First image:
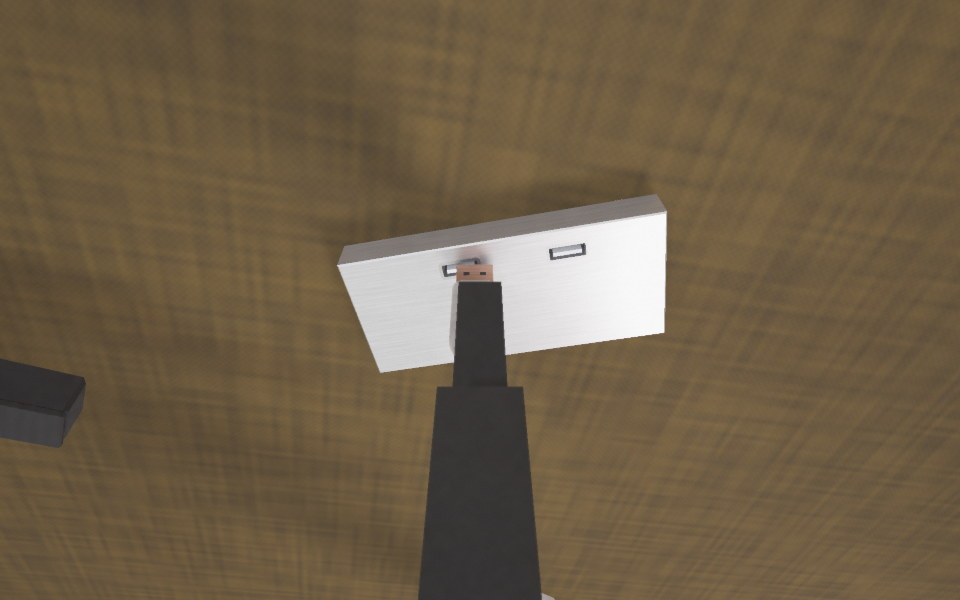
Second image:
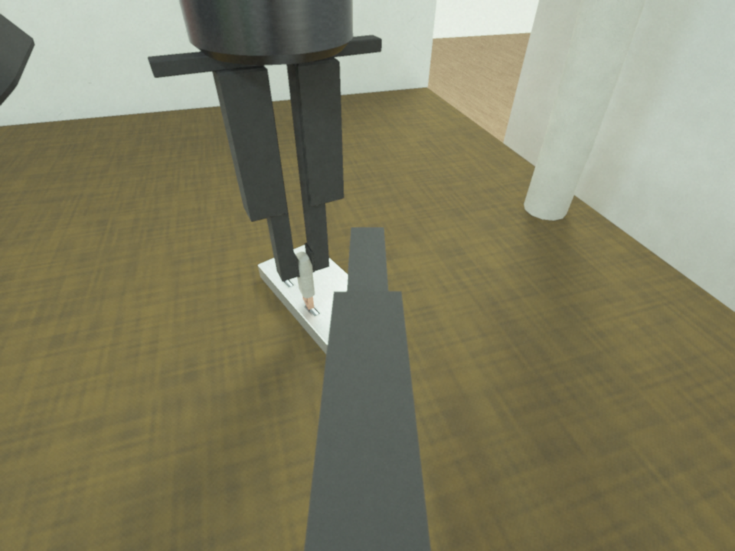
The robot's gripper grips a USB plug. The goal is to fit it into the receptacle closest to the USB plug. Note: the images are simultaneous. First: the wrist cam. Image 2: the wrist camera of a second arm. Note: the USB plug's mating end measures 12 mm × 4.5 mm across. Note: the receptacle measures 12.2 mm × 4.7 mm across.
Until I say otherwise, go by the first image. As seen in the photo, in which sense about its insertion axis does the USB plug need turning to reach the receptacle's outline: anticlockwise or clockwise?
anticlockwise

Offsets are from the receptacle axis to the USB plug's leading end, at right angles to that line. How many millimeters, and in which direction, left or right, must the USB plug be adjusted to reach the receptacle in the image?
5 mm, left

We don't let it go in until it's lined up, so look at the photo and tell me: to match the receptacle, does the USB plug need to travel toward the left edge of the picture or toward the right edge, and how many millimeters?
Toward the left edge, 5 mm

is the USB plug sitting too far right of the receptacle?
yes

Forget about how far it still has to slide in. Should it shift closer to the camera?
No

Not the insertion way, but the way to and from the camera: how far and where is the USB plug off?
1 mm too close to the camera

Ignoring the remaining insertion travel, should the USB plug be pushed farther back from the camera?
Yes.
